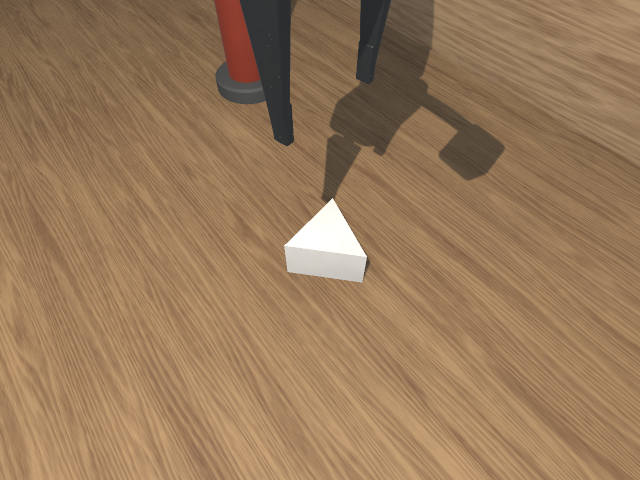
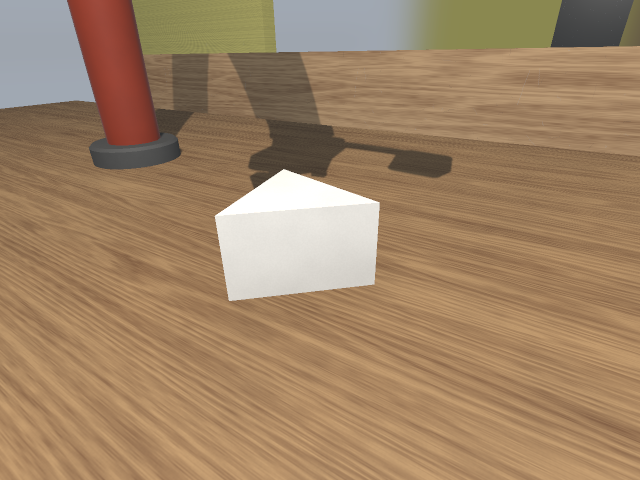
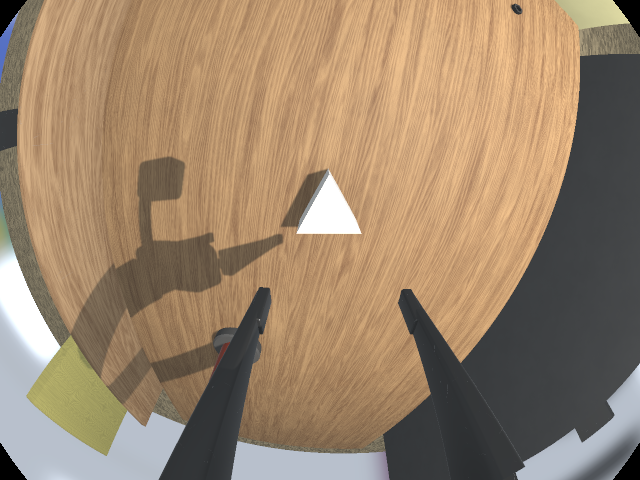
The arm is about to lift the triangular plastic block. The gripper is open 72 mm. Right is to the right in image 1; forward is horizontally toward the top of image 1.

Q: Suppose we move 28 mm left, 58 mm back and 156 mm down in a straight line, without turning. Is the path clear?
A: No
